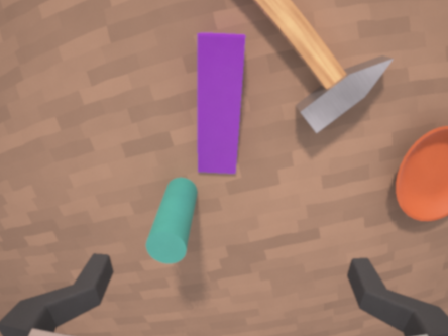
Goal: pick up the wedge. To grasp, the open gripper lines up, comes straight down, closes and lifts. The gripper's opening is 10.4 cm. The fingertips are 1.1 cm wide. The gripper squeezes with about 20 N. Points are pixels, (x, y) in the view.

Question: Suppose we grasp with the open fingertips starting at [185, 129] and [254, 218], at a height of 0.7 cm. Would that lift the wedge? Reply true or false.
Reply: false
